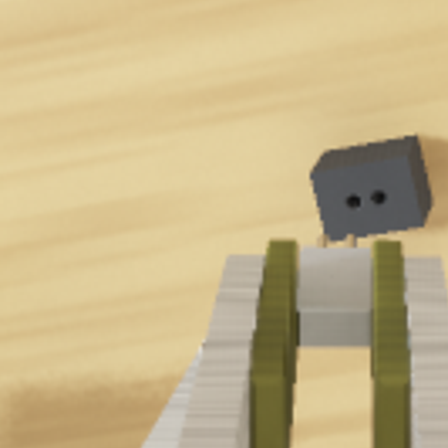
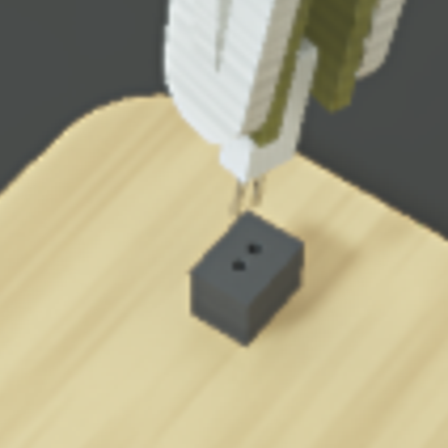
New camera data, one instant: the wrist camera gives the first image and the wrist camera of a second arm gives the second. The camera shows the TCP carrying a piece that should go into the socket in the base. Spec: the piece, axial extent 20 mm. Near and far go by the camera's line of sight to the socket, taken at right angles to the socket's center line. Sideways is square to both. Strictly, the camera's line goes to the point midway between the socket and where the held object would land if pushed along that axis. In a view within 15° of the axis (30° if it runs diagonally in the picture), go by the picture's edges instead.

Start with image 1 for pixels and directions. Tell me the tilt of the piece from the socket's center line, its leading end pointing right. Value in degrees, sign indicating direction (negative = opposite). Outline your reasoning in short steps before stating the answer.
Leading end at (336, 239)
20 mm back along its center line: (333, 327)
If it were straight, that would be at (290, 324)
The difference has a component of 39.3 px right
At about 12.57 px/mm, that's 39.3 / 12.57 = 3.1 mm
Its back end leans asin(3.1 / 20) = 9° that way, so its leading end points left
Answer: -9
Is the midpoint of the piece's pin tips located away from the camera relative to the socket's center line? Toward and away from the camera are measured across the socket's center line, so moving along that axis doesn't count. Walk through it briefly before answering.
Image 1: leading end at (336, 239), socket at (366, 200)
Image 2: leading end at (244, 209), socket at (247, 256)
Let g be the gap along the axis, d the offset away from image 1's camera, and s the offset to the right in image 1
s ≈ -0.7 mm
In image 1 it looks 4.4 mm out along the axis: 0.36 g + 0.93 d + 0.01 s = 4.4
In image 2 it looks 4.4 mm out along the axis: 0.6 g - 0.77 d + 0.22 s = 4.4
Solving: g = 9.1 mm, d = 1.2 mm
Answer: yes
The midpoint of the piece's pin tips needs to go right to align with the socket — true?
yes
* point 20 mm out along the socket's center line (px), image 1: (327, 275)
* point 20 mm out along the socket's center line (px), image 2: (251, 124)
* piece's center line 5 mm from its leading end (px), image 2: (253, 172)
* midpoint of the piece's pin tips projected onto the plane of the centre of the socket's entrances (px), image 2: (243, 267)
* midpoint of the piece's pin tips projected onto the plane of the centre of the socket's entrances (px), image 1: (354, 206)
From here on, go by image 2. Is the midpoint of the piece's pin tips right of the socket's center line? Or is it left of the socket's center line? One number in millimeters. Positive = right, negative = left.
-0.4
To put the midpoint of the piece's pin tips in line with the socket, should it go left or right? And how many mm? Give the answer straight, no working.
right, 0.4 mm
